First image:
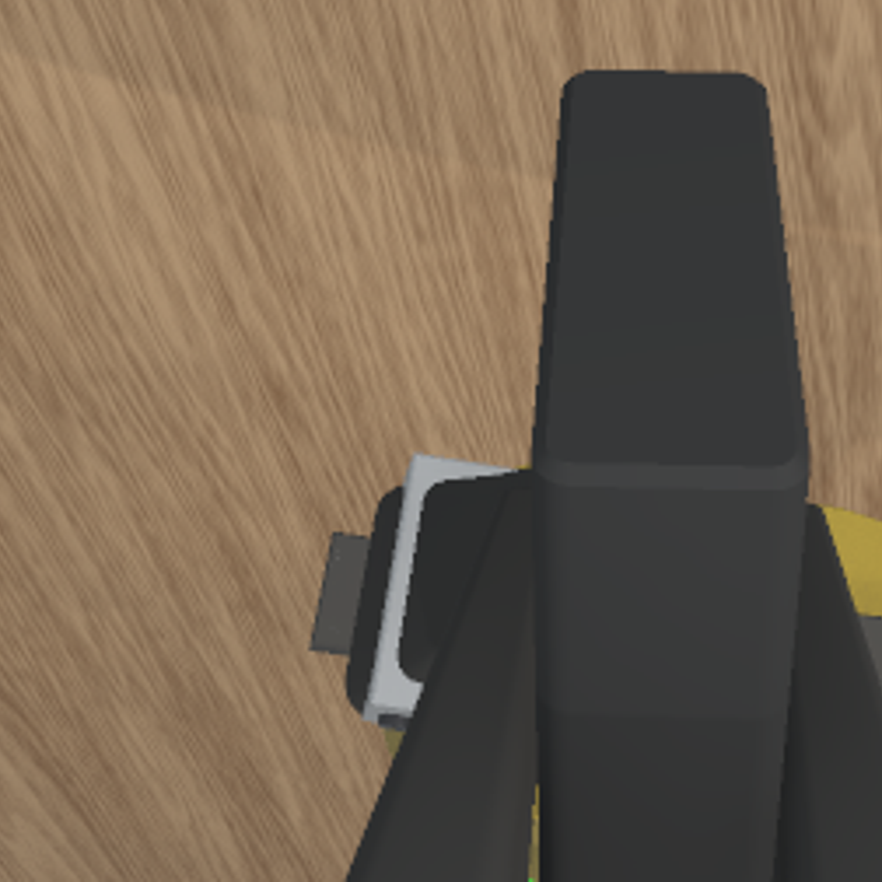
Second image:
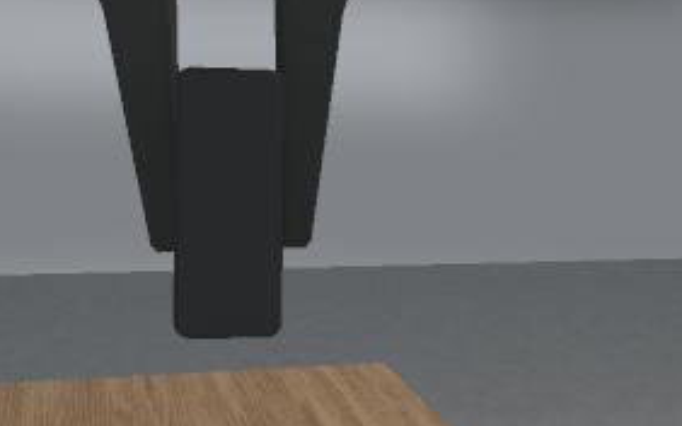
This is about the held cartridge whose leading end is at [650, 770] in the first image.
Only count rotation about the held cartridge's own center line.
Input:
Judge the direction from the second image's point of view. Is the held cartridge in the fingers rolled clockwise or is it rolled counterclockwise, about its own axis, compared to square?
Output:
Clockwise

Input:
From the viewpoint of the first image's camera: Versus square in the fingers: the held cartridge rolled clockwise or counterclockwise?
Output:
Counterclockwise

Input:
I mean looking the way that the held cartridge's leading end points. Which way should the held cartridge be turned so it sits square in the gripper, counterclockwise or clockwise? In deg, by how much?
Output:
Clockwise, 2 deg

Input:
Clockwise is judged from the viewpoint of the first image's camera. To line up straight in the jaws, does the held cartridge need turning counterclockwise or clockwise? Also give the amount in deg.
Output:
Clockwise, 2 deg
